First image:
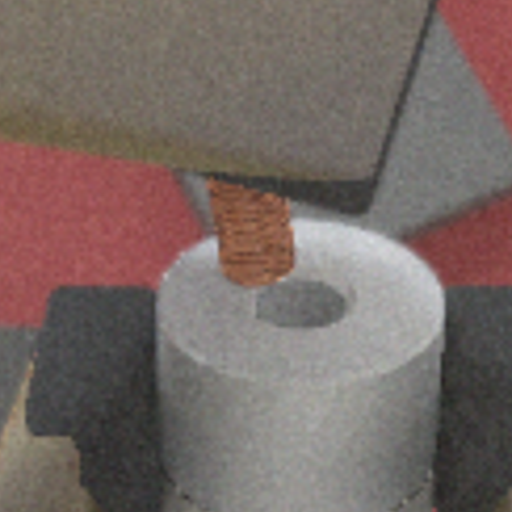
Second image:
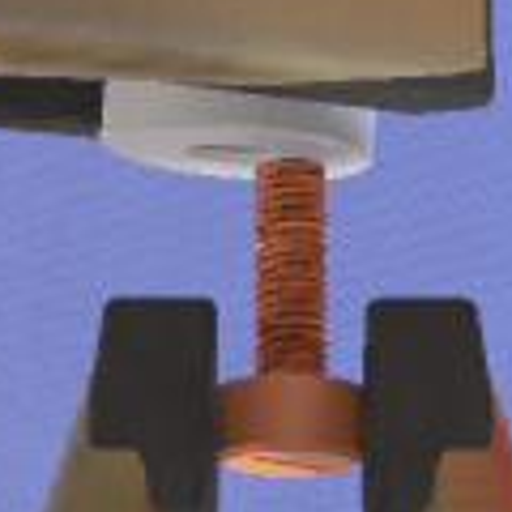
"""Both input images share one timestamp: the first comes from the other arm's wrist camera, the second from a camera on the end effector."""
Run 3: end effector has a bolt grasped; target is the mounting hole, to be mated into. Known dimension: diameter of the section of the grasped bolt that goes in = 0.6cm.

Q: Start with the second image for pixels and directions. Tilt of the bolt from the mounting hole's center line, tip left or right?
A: left

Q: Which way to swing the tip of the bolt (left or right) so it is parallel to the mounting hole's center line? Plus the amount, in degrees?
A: right, 4°

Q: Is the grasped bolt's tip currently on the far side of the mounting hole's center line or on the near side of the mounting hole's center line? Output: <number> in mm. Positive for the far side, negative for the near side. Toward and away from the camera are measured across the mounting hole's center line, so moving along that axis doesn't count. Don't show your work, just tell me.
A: 0.5

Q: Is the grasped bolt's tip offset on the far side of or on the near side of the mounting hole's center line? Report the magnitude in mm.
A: far side, 0.5 mm

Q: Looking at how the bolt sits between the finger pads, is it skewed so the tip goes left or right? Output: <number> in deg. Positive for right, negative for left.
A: 0

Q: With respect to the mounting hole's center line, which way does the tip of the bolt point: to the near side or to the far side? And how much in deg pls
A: far side, 8°

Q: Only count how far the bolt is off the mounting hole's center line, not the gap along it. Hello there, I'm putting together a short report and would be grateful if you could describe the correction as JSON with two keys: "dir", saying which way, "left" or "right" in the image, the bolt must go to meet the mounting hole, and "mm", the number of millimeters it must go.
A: {"dir": "left", "mm": 4.5}
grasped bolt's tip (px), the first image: (259, 265)
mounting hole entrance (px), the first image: (300, 296)
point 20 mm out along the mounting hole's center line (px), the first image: (305, 62)
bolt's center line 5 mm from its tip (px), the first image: (250, 212)
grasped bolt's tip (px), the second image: (291, 168)
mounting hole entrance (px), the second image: (236, 155)
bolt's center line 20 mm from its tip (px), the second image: (290, 413)
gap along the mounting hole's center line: 0.6 mm
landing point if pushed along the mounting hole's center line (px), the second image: (292, 161)
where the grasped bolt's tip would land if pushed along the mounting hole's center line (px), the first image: (259, 271)
